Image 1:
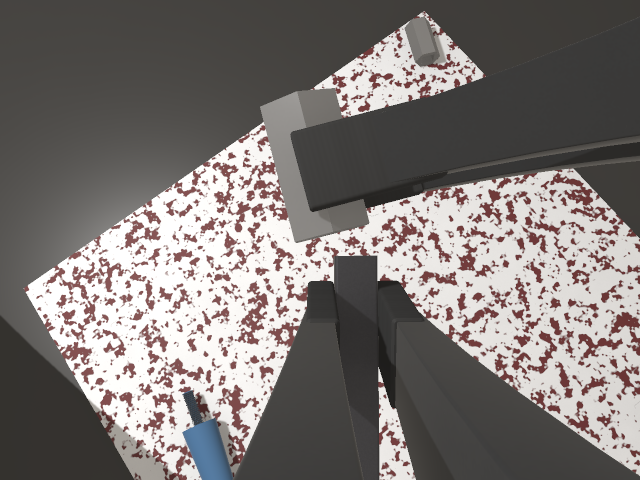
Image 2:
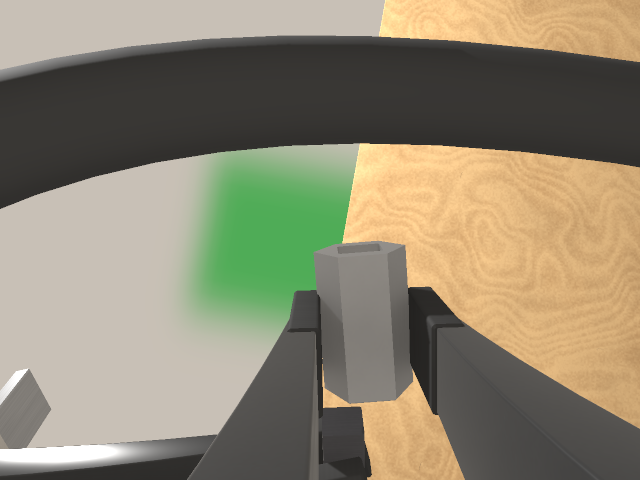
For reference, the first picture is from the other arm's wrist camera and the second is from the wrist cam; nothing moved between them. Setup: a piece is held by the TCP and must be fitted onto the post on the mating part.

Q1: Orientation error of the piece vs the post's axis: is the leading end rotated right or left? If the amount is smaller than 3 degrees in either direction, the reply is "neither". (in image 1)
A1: Right
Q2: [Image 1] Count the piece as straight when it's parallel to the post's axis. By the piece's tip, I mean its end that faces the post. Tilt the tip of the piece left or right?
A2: Left
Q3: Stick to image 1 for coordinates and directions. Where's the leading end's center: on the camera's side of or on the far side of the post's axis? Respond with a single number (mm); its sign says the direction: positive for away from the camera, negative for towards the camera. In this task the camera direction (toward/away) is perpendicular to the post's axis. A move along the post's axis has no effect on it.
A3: 6.4
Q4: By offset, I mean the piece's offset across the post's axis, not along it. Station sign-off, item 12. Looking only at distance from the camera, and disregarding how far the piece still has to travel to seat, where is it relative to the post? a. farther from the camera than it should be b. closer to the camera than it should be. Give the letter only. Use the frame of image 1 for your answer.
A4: a
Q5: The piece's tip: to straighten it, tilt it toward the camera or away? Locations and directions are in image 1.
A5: Toward, by 3°.
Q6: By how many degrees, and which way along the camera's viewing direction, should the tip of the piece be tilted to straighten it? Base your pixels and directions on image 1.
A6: 3° toward the camera
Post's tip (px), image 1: (354, 256)
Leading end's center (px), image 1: (331, 233)
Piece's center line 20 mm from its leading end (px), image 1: (310, 154)
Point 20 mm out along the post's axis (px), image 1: (354, 170)
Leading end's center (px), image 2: (369, 385)
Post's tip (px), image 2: (342, 420)
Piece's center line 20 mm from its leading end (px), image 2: (363, 303)
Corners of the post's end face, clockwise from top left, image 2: (321, 407), (361, 406), (364, 434), (322, 436)
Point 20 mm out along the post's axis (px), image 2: (340, 347)
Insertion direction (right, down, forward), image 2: [0.04, 0.92, 0.39]
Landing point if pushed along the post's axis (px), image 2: (369, 404)
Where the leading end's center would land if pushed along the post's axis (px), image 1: (331, 256)
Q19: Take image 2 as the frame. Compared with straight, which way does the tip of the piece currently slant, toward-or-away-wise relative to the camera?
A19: Toward the camera
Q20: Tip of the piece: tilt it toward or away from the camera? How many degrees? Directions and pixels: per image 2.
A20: Away, 14°
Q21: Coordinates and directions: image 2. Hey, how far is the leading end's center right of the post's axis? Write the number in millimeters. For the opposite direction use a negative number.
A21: 6.3
